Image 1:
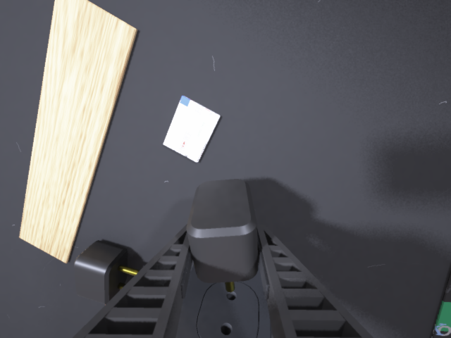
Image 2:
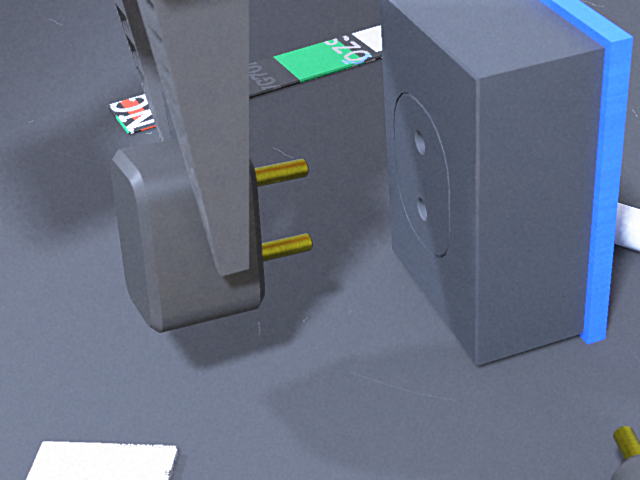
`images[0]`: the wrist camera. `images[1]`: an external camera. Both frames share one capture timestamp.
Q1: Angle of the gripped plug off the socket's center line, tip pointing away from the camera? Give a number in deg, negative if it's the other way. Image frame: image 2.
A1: 7
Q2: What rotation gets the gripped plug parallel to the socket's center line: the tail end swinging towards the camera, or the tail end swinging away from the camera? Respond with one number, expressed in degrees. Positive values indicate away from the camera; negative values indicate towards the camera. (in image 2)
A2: 7
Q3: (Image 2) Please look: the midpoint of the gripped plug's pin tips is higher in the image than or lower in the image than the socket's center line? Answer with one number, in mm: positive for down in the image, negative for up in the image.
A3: 0
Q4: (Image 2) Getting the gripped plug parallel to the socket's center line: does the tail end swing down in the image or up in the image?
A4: Down
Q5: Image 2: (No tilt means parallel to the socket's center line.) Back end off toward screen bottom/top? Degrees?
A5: Toward screen top, 2°
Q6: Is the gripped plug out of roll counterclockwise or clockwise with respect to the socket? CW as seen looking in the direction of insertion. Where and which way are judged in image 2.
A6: Counterclockwise
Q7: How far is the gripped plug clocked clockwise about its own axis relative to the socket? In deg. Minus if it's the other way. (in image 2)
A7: -9
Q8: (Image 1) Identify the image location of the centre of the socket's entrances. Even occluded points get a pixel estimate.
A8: [229, 311]
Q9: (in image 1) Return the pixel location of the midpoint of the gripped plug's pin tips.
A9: [229, 270]
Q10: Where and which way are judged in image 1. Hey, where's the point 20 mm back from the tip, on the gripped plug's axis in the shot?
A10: [226, 241]
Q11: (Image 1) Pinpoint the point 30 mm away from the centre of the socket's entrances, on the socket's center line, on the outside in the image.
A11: [230, 269]
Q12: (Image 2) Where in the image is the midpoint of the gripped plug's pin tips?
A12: [308, 205]
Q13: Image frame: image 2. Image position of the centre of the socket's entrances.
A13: [420, 176]
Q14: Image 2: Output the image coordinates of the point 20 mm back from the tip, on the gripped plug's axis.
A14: [228, 222]
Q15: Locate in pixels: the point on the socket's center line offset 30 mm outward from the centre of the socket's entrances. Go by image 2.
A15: [304, 207]
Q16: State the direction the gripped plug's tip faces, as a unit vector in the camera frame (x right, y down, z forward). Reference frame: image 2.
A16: [0.91, -0.21, 0.35]
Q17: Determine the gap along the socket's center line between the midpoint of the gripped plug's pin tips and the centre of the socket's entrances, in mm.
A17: 29 mm
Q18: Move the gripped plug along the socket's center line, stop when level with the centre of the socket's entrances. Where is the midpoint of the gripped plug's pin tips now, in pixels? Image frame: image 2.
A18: [420, 175]
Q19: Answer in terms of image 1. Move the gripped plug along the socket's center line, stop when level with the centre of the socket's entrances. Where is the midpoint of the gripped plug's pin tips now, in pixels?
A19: [229, 311]
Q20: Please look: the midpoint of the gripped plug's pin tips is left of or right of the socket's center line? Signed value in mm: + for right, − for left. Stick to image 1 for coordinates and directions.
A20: 0
